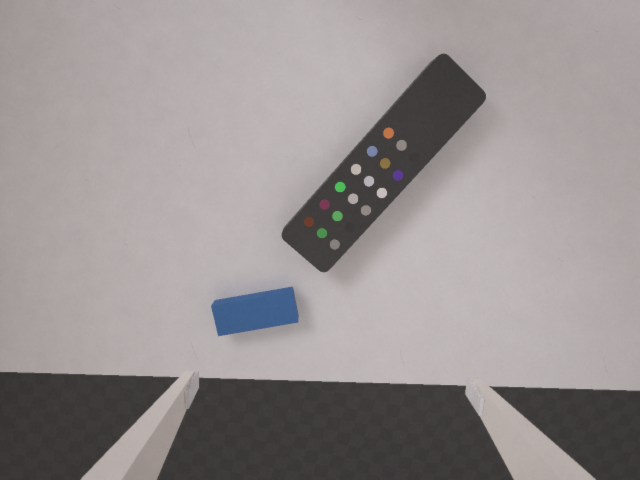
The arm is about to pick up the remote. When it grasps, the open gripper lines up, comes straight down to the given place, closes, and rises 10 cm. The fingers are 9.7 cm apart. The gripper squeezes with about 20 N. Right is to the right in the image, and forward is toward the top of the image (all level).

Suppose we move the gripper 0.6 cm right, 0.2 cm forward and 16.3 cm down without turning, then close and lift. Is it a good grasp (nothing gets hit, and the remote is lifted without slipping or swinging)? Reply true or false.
false

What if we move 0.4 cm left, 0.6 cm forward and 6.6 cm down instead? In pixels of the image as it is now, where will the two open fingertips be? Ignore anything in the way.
[223, 302] and [414, 308]

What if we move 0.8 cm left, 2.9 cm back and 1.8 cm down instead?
[194, 421] and [427, 426]

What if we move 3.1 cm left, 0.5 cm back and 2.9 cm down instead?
[145, 355] and [371, 361]

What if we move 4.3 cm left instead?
[78, 380] and [347, 386]
